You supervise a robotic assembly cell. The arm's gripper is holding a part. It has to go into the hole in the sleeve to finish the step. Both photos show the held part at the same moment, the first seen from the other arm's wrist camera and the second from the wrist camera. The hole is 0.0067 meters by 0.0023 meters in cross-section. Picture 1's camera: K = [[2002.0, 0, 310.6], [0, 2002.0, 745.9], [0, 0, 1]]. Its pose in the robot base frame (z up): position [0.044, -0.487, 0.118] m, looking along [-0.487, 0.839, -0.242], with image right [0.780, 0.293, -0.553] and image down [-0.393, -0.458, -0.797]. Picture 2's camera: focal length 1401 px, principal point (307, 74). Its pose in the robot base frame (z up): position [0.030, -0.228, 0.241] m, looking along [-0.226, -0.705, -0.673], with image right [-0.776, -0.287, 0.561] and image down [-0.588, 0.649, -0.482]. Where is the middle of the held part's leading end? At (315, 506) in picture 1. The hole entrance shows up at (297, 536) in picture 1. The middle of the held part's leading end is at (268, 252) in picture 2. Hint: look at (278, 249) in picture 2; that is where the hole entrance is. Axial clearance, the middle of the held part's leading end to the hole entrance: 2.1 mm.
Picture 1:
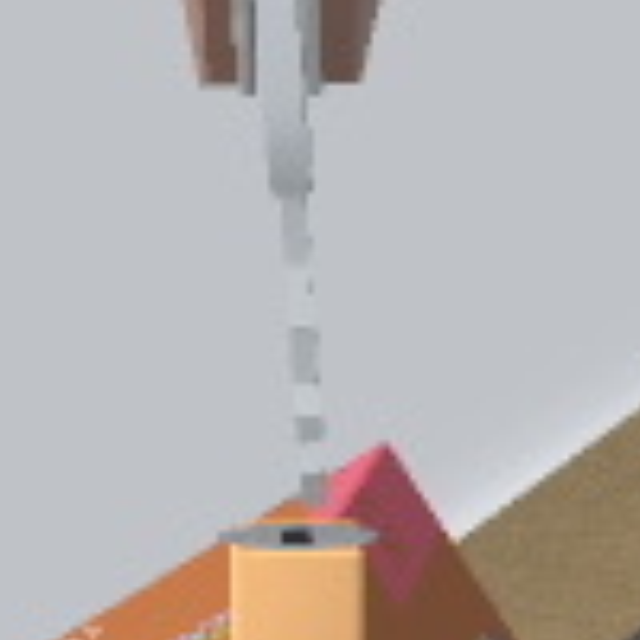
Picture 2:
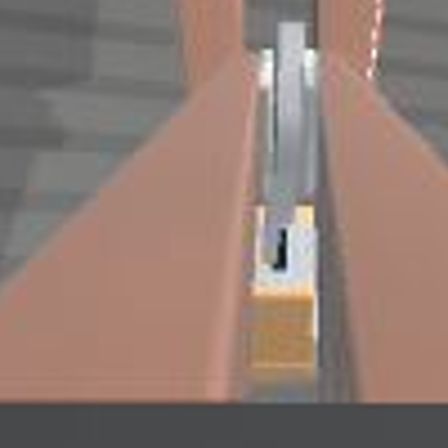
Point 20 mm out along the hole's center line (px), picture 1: (294, 270)
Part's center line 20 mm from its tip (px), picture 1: (296, 242)
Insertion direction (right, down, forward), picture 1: [0.01, 0.96, 0.26]
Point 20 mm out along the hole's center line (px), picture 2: (278, 179)
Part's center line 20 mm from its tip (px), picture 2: (277, 182)
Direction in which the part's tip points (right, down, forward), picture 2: [-0.08, 0.56, 0.83]
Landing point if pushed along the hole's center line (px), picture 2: (268, 259)
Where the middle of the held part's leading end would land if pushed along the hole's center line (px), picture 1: (315, 533)
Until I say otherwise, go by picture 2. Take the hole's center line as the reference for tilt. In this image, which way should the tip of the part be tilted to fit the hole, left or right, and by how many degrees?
Right, 4 degrees
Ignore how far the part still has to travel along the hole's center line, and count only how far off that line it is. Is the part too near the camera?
Yes
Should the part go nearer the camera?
No
